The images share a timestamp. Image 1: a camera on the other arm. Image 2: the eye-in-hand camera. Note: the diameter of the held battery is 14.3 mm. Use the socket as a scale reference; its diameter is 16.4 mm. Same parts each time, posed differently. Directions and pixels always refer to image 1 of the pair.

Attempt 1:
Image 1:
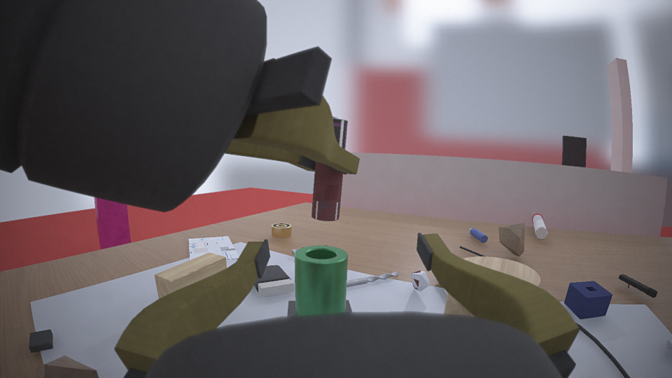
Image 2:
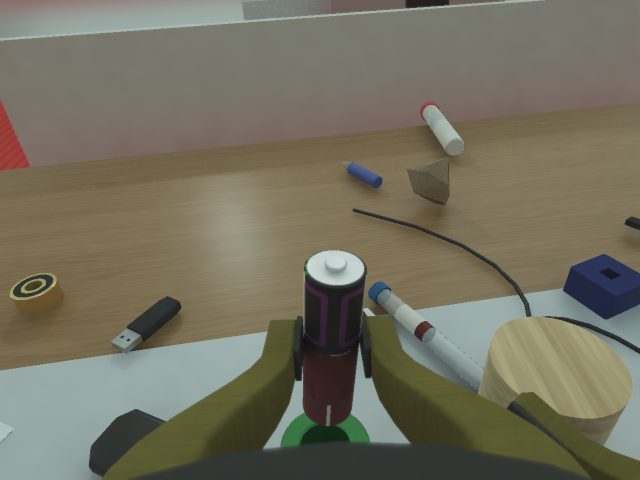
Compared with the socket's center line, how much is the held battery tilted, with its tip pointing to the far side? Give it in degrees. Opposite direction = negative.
2.7

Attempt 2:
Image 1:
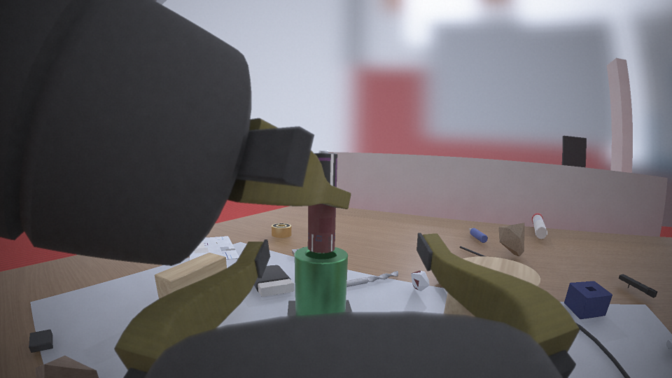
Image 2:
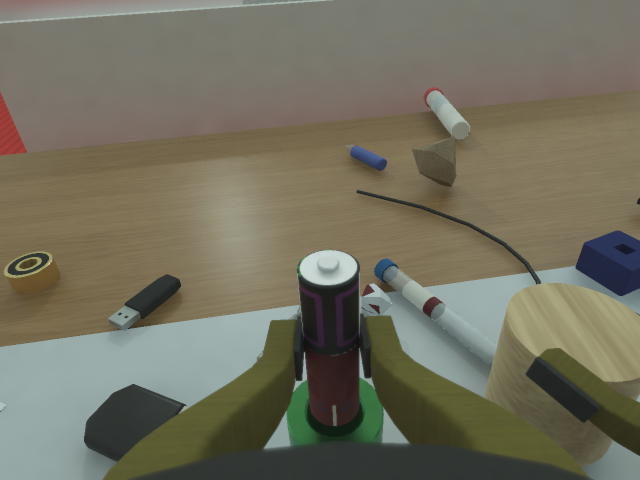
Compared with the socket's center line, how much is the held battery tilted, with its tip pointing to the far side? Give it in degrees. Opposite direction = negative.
0.0

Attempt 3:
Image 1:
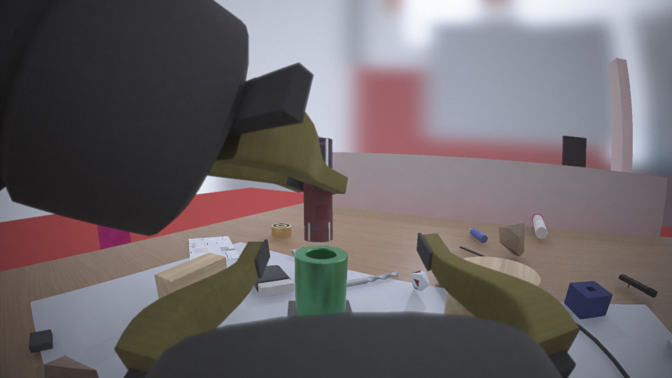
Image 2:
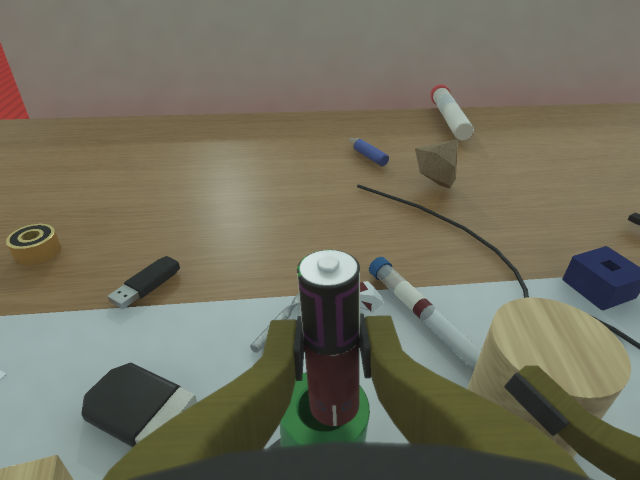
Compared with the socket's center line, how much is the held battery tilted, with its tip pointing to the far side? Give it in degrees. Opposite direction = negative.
-4.3

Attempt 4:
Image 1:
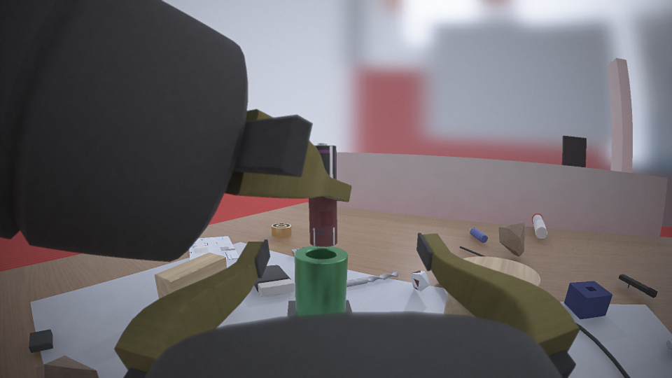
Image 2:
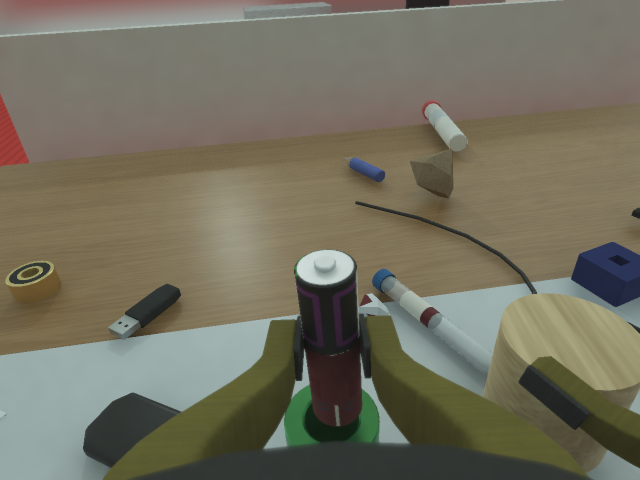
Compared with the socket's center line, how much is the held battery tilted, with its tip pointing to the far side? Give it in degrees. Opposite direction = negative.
-0.5
